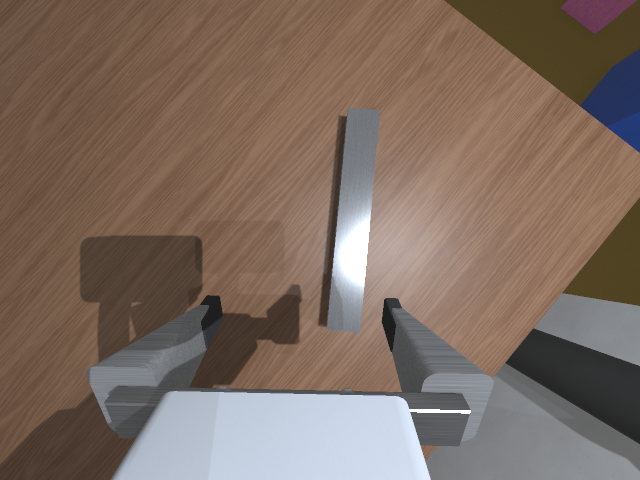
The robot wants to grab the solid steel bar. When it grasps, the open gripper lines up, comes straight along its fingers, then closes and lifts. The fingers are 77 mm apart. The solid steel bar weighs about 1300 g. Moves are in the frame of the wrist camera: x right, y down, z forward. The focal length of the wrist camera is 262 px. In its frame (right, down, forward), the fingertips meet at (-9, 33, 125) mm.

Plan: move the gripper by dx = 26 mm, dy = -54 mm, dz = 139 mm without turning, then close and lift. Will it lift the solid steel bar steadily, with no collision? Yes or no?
Yes

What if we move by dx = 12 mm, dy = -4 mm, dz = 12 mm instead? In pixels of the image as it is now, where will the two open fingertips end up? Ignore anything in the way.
(252, 293) and (399, 295)

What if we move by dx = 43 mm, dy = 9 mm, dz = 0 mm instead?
(312, 326) and (473, 329)

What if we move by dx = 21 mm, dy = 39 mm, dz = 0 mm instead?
(266, 388) and (427, 392)

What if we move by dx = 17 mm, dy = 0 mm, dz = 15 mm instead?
(263, 300) and (406, 302)
